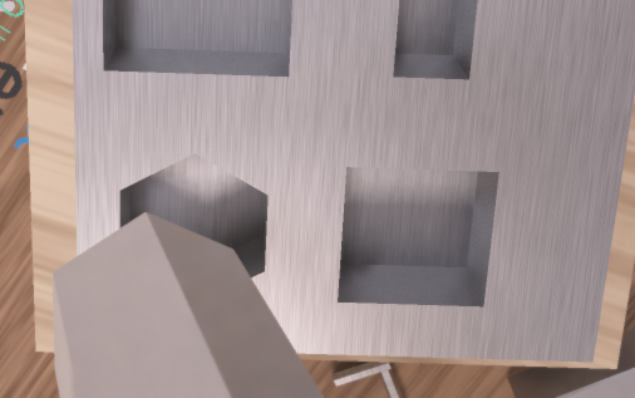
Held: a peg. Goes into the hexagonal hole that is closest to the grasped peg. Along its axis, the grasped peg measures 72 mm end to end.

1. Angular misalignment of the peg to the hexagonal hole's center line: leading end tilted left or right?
left
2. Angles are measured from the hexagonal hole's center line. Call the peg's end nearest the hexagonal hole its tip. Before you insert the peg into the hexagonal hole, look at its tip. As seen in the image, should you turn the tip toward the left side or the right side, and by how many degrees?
The right side, 18 degrees
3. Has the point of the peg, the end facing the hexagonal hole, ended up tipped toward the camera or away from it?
Away from it
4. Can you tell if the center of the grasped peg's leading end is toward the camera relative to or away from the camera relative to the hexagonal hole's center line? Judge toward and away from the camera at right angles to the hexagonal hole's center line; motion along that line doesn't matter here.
toward
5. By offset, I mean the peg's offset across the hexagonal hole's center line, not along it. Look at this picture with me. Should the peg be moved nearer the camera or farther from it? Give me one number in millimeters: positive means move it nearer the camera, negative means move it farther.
-10.0 mm
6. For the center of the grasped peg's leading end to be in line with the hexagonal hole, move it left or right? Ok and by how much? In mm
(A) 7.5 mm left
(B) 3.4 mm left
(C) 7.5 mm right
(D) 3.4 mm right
C
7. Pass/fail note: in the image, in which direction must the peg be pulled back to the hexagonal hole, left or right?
Right
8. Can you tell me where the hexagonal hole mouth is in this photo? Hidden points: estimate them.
(193, 231)
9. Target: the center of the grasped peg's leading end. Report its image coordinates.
(144, 304)
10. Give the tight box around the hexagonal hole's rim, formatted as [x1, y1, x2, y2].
[119, 158, 267, 301]
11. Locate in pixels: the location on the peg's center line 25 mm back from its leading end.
(175, 386)
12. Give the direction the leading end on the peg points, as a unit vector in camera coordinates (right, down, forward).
[-0.31, -0.24, 0.92]
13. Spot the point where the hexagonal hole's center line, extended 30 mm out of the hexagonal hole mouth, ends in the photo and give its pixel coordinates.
(183, 302)
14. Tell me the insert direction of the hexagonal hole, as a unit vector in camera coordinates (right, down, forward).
[0.00, -0.27, 0.96]
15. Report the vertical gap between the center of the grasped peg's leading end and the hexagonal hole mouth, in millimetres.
47.9 mm
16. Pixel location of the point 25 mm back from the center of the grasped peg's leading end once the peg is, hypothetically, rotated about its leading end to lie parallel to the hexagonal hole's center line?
(125, 394)
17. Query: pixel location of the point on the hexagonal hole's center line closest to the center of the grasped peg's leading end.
(176, 356)
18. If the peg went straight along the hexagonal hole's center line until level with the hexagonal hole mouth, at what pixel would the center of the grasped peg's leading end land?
(168, 188)
